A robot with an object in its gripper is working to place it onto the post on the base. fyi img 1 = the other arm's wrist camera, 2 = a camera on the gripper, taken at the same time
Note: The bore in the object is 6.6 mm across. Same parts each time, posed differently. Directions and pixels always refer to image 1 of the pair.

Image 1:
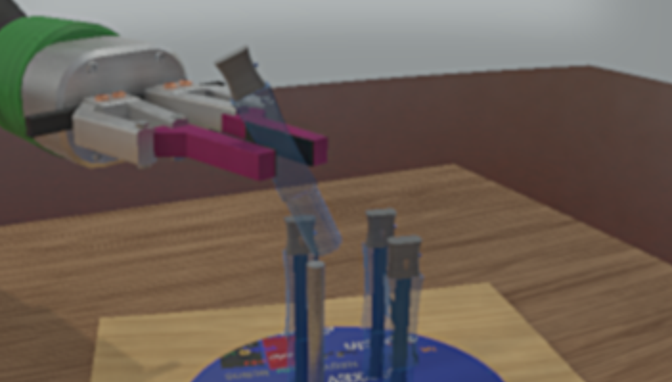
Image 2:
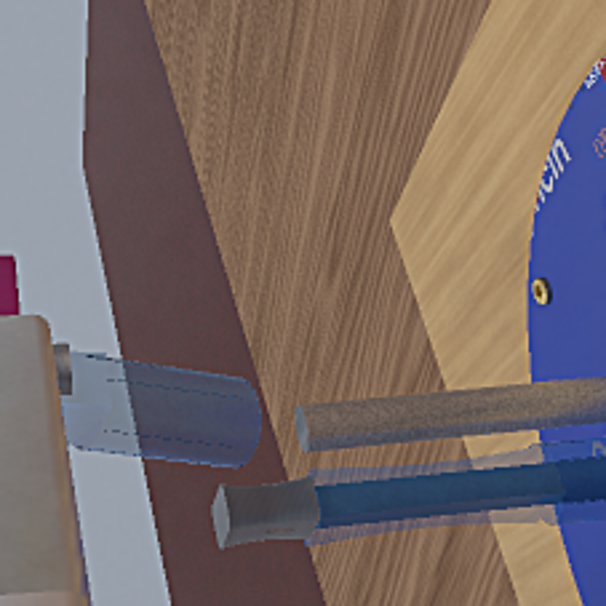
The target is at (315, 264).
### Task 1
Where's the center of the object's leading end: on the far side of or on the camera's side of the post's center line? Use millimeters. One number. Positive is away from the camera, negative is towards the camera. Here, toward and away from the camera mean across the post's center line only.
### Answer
-2.3
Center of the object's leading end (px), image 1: (326, 246)
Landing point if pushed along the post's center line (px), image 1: (327, 266)

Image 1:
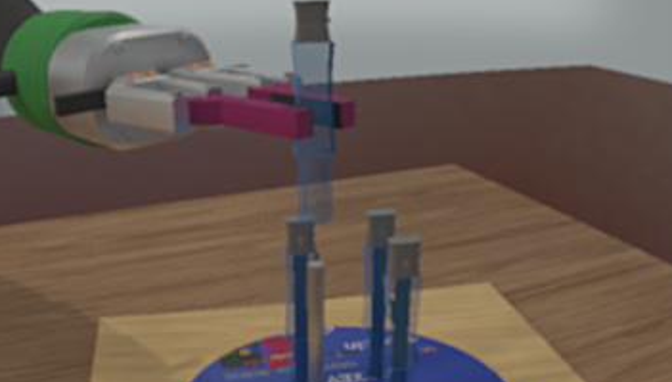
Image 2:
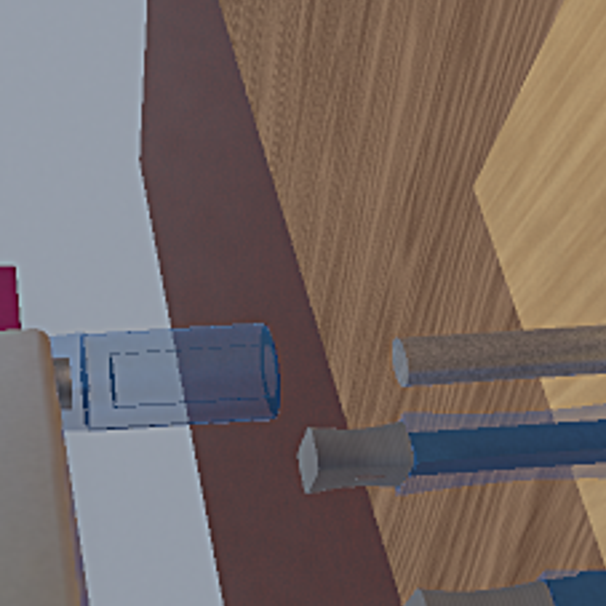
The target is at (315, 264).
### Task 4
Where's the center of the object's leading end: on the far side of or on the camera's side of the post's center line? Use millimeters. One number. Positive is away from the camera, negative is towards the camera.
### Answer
0.0
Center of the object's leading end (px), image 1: (315, 219)
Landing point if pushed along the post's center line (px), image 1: (315, 264)

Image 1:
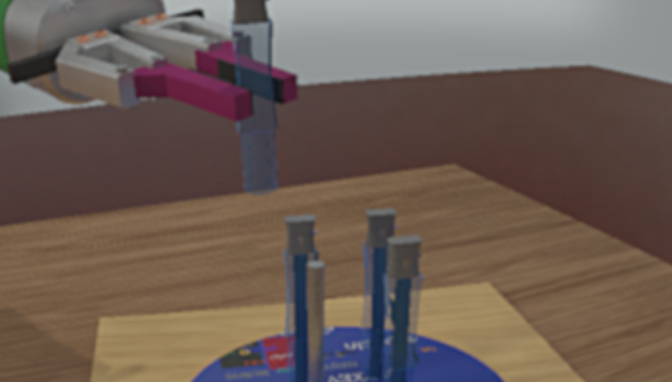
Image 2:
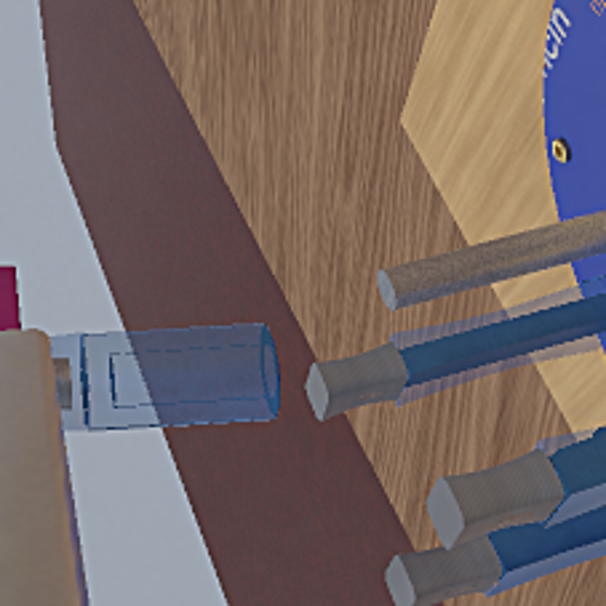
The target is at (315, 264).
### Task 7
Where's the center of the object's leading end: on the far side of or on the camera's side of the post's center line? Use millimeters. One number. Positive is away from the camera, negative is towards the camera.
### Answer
+10.8
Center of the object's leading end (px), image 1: (260, 188)
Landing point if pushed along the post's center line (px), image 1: (263, 254)

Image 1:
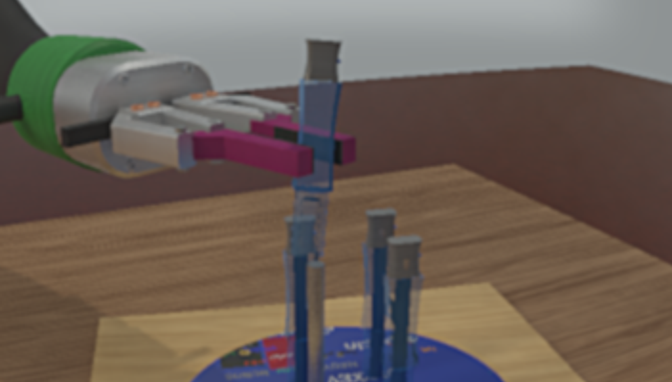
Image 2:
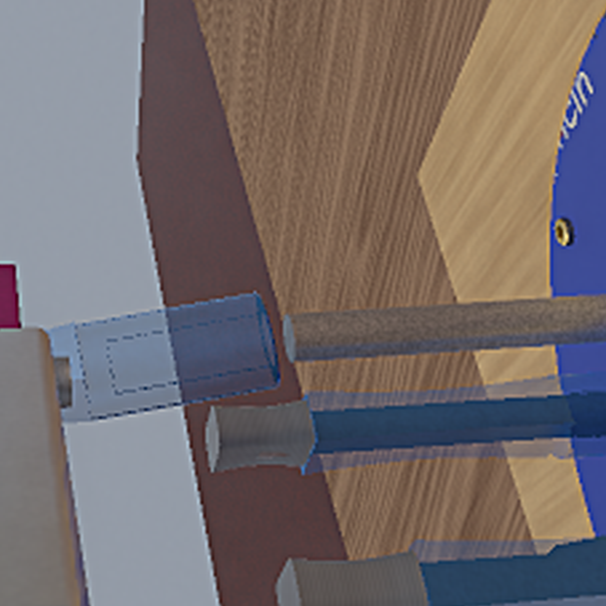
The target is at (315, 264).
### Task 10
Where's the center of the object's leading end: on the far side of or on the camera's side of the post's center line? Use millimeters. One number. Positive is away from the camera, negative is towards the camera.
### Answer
+0.8
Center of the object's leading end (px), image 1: (306, 254)
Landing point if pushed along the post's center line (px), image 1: (306, 263)

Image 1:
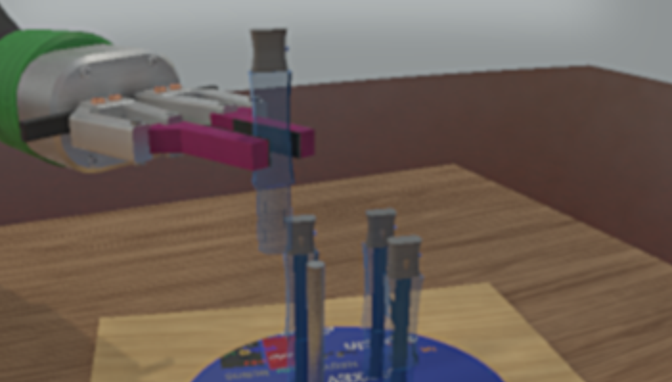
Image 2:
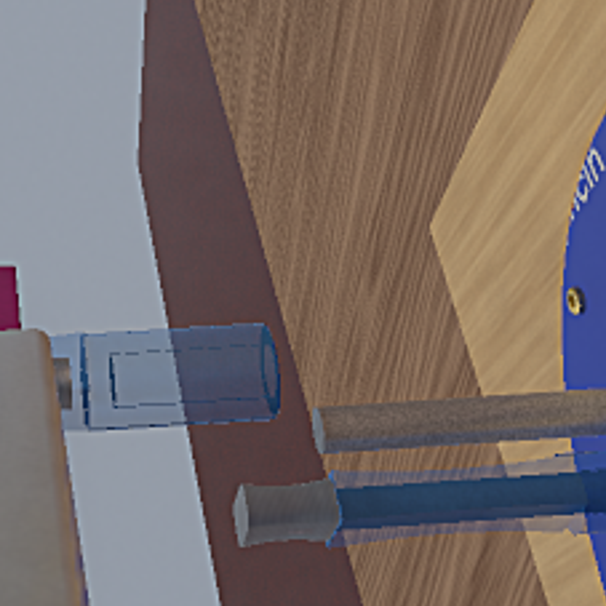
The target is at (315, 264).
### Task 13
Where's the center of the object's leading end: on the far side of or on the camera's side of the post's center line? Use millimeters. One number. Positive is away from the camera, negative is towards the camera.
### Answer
-4.9
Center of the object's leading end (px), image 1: (275, 248)
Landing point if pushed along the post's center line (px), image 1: (275, 270)
